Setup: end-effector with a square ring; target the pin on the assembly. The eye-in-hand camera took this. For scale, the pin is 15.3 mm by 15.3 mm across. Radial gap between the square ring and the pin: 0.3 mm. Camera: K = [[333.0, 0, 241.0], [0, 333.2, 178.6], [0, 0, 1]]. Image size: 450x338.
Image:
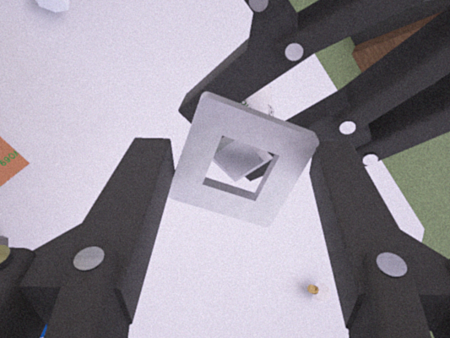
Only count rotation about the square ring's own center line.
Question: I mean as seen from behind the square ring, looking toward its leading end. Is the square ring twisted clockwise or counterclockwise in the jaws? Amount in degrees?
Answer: clockwise, 21.2°
